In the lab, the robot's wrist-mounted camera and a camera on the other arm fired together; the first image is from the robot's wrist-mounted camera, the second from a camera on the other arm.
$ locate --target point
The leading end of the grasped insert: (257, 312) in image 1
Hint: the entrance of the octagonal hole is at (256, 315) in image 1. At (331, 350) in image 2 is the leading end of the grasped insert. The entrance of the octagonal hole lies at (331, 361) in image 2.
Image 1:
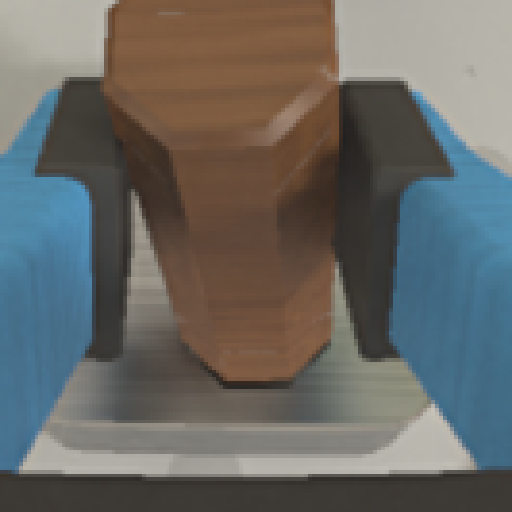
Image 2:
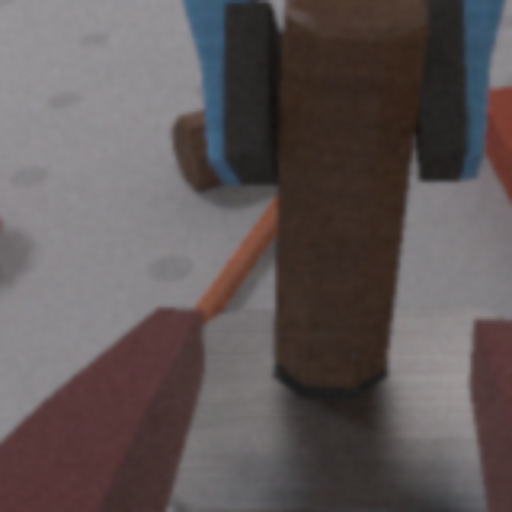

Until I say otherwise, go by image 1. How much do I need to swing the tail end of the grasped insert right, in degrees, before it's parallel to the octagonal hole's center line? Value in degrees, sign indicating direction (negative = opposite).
7
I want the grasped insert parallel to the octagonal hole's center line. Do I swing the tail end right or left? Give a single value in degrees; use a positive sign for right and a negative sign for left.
7
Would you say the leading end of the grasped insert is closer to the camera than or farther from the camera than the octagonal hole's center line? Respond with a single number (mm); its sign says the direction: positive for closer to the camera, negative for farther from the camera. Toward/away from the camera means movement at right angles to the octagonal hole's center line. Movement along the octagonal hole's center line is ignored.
0
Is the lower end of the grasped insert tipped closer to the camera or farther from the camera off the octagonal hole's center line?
Closer
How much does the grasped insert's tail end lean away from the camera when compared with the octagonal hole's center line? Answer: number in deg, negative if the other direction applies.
3
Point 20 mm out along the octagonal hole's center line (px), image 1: (264, 278)
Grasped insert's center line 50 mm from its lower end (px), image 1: (236, 163)
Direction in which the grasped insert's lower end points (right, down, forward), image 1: [0.11, 0.53, 0.84]
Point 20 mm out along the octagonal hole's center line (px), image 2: (326, 279)
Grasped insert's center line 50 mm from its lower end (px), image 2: (346, 138)
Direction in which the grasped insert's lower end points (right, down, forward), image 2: [-0.05, 0.71, 0.70]
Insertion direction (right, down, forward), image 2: [0.05, 0.77, 0.64]
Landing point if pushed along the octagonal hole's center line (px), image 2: (331, 360)
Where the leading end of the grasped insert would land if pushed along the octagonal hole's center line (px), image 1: (256, 317)
